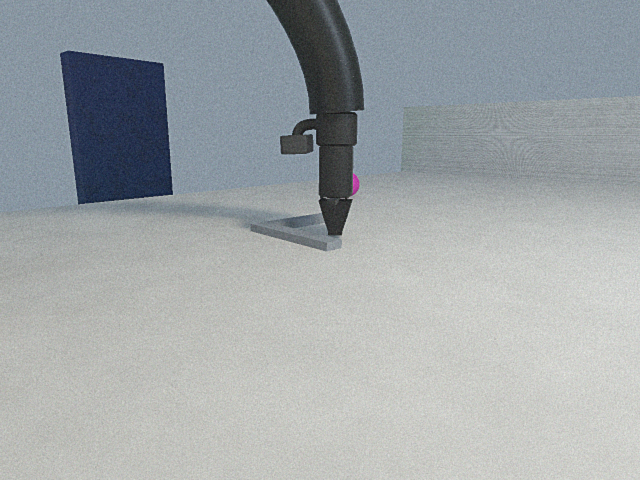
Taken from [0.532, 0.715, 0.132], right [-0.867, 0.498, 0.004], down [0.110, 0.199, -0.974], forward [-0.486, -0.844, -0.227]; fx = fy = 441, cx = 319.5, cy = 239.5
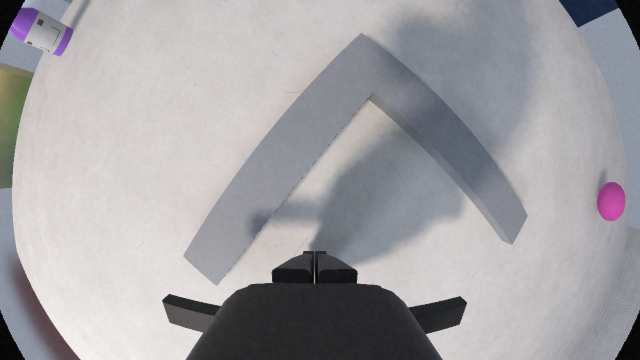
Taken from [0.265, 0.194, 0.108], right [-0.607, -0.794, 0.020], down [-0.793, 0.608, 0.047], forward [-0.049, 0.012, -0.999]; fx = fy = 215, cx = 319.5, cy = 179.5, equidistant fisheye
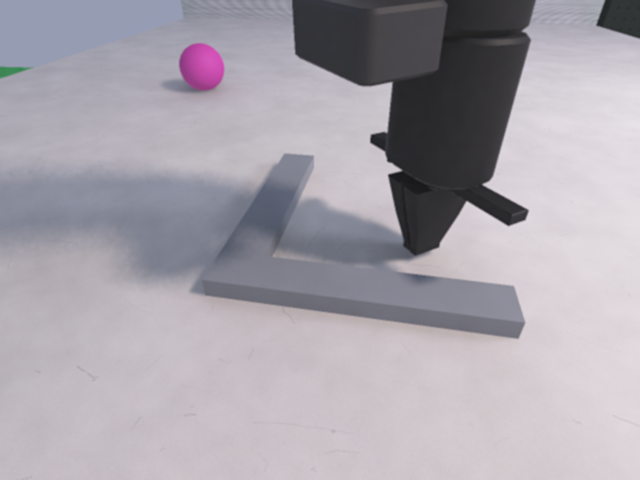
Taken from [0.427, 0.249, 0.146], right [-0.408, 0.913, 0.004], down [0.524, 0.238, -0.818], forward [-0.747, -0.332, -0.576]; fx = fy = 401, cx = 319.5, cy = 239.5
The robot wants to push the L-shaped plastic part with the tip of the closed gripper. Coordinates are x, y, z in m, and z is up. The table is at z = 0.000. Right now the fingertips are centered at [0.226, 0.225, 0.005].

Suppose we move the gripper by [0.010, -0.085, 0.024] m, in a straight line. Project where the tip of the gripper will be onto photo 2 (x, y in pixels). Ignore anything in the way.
[456, 150]

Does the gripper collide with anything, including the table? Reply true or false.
false

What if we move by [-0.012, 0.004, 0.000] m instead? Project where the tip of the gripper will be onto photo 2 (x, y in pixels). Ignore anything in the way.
[322, 286]

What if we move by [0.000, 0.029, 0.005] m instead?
[272, 297]

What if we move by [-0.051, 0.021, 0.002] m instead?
[339, 339]

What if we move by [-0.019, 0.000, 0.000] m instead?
[335, 290]

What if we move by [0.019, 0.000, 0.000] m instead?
[291, 239]
